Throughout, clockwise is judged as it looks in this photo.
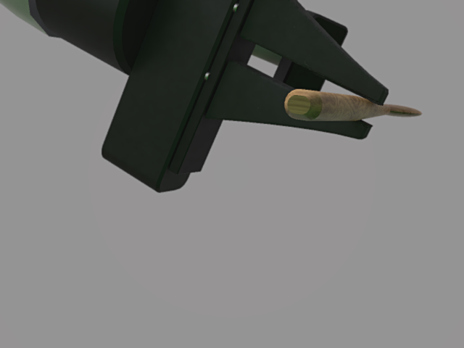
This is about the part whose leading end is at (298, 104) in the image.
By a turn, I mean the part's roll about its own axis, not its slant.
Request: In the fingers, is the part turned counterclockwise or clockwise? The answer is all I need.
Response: counterclockwise
